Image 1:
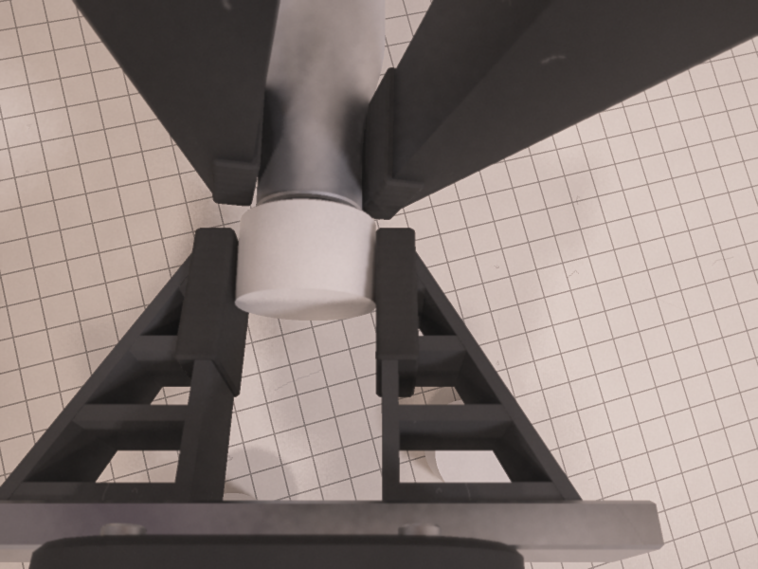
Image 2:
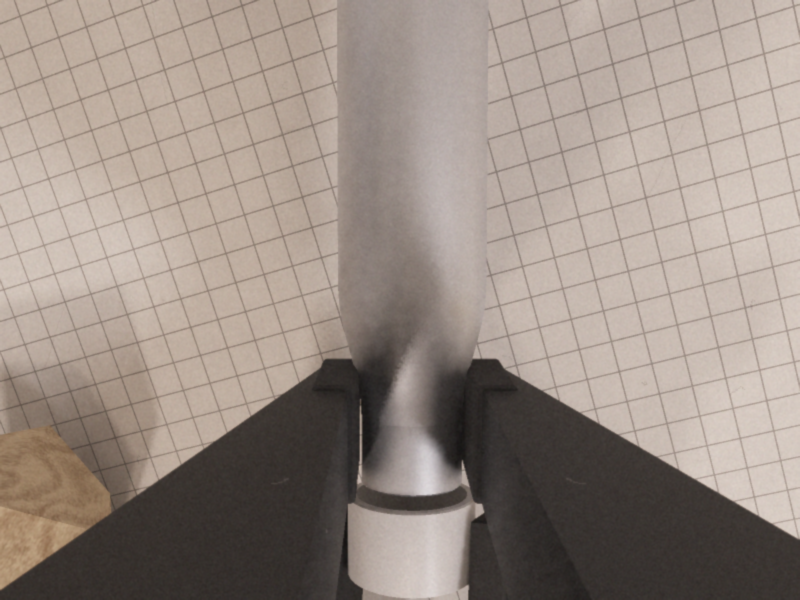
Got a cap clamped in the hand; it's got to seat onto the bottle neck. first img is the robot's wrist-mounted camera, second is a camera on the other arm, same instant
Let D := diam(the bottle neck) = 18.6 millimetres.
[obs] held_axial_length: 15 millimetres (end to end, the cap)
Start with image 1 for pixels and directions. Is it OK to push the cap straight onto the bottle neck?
Yes. It's lined up and straight, so slide it straight on.
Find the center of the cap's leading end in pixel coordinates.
(308, 224)
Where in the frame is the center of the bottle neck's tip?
(309, 213)
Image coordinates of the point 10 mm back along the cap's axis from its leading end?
(307, 279)
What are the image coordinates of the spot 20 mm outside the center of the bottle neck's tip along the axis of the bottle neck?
(305, 325)
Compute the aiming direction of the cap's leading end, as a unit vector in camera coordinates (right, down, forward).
[0.00, -0.96, 0.26]
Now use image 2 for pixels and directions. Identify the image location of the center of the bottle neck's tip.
(411, 481)
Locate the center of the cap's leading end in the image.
(411, 492)
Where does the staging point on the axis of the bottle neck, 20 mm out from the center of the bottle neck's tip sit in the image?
(411, 586)
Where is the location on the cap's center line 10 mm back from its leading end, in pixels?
(411, 545)
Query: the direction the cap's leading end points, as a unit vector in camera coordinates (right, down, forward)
[0.00, -1.00, -0.05]
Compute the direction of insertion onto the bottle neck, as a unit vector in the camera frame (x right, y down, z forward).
[0.00, -1.00, -0.05]
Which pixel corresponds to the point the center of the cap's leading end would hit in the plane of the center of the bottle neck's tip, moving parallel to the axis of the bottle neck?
(411, 481)
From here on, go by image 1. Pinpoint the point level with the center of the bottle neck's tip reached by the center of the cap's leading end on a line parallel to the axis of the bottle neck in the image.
(309, 213)
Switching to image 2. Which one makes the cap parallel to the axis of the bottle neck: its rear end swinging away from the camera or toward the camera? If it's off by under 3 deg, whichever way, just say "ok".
ok
